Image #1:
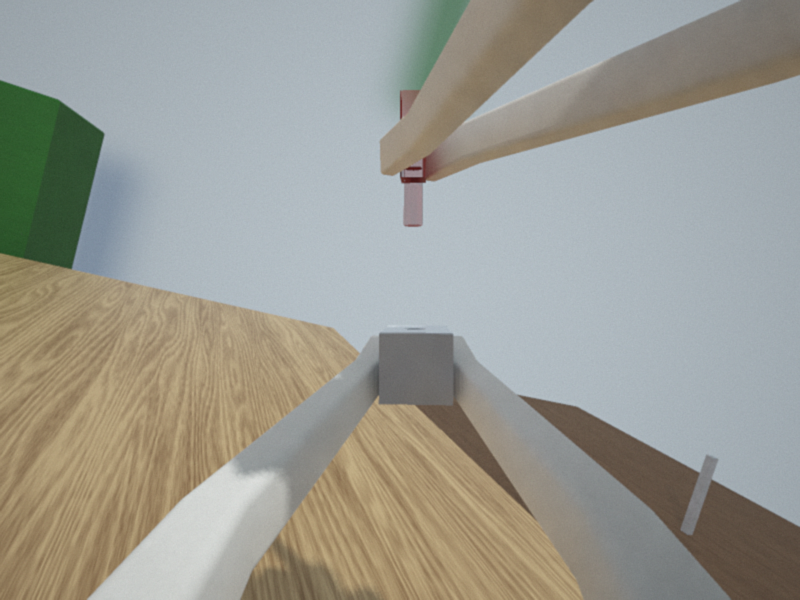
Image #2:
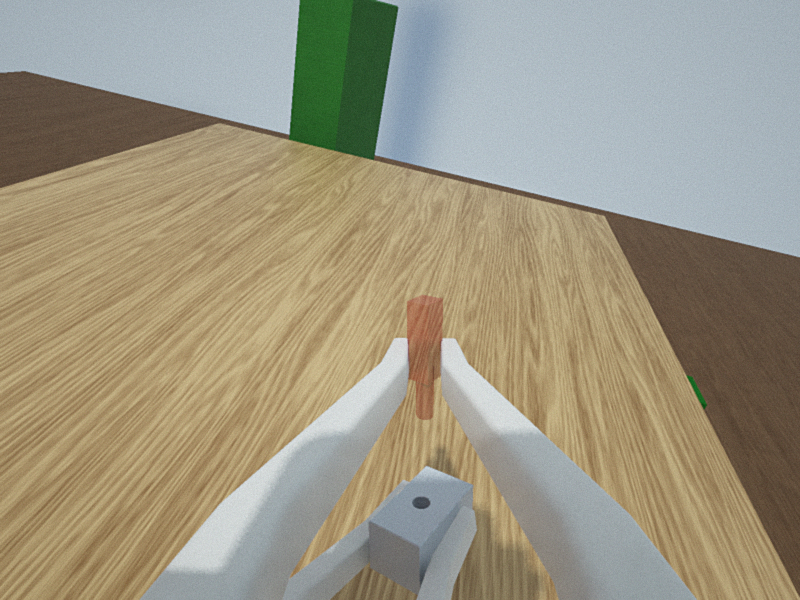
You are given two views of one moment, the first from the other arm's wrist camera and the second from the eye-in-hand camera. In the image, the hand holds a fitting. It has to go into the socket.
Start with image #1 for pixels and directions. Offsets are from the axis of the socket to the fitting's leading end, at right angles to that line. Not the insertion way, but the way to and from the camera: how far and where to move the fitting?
3.0 mm closer to the camera
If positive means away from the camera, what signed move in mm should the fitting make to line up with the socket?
-3.0 mm
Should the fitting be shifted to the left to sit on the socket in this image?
No
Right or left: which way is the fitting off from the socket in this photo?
It's off to the left.
